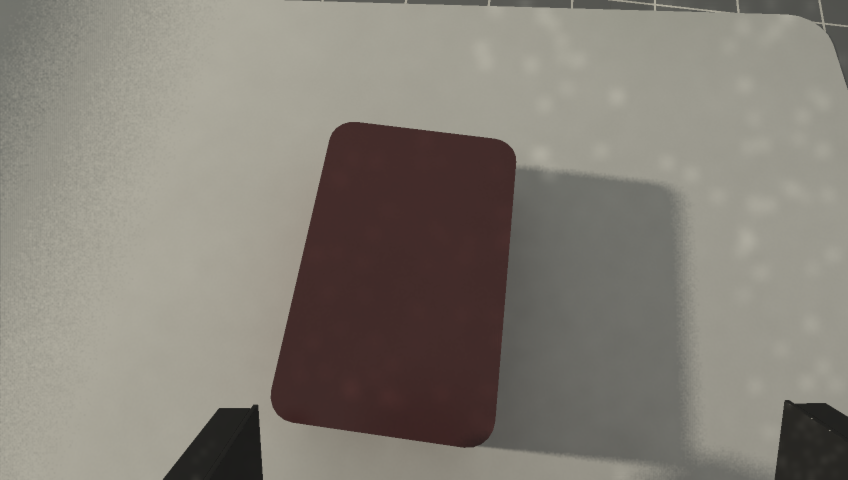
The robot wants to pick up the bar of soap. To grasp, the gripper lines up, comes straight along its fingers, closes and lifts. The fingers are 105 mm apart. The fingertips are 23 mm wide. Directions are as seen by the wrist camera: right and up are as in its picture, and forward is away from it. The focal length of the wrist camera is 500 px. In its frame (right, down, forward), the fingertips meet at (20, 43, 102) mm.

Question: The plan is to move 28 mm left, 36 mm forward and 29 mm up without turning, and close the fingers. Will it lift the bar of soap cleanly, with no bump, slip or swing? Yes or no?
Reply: Yes

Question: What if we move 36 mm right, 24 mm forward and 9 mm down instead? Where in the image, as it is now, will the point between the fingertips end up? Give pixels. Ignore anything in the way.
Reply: (646, 447)

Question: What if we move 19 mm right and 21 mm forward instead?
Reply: (582, 416)

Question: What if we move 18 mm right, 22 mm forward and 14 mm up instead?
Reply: (575, 356)
